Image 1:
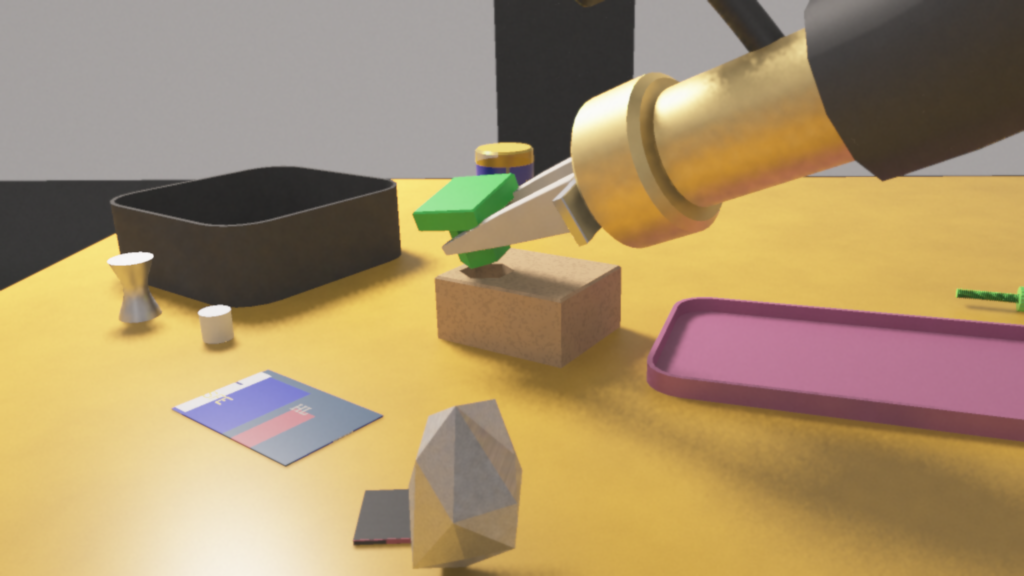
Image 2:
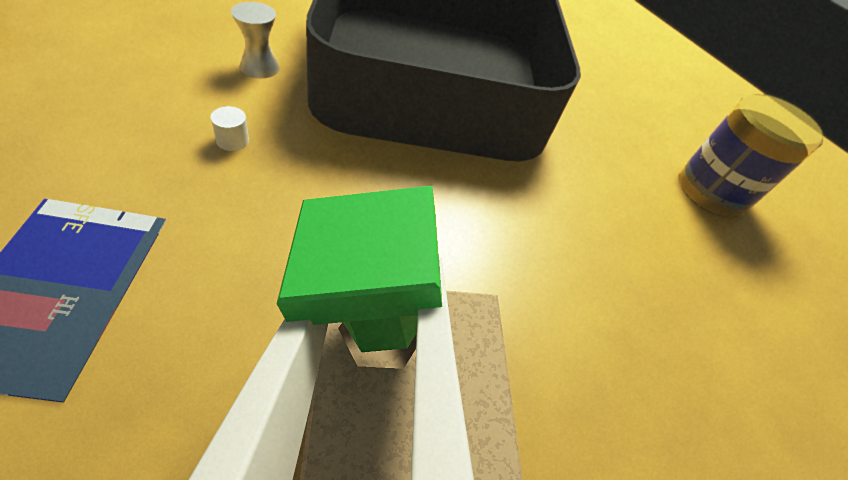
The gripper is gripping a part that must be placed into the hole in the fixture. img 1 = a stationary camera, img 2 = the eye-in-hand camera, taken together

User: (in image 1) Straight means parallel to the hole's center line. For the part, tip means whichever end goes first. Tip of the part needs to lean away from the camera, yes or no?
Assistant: No
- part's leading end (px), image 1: (485, 254)
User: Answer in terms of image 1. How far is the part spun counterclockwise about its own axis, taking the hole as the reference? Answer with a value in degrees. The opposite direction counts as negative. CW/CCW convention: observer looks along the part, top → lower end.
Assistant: 0
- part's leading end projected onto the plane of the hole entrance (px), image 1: (486, 270)
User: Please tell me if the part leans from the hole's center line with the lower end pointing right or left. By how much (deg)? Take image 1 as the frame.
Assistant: right, 17°
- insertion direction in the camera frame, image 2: [-0.18, 0.60, 0.78]
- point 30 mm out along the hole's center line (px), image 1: (484, 217)
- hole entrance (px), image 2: (382, 330)
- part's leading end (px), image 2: (385, 317)
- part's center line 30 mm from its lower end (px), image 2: (367, 256)
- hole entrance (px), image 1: (486, 270)
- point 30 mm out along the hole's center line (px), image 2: (393, 286)
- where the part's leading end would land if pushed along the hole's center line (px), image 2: (382, 329)
